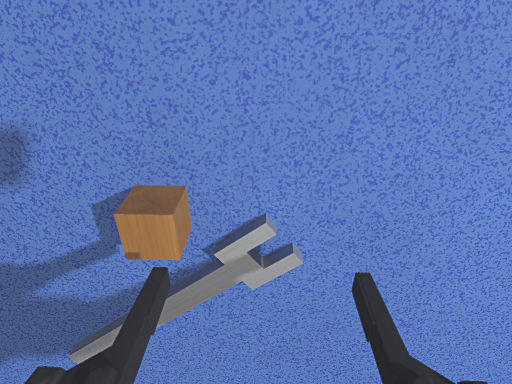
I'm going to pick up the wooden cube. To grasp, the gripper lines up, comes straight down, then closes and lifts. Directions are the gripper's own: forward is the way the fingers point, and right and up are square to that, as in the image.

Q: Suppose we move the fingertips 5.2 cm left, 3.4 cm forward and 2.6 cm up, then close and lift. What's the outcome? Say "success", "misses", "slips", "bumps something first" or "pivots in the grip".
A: misses

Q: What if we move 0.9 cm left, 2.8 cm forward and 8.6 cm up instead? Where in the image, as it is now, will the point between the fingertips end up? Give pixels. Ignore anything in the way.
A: (238, 25)

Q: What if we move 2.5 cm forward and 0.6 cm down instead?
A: (261, 248)

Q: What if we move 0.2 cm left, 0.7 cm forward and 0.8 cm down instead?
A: (255, 279)

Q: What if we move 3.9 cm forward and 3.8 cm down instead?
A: (260, 275)

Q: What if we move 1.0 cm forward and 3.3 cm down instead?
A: (259, 313)

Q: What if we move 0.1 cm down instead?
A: (261, 280)

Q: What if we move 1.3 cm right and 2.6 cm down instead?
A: (290, 323)
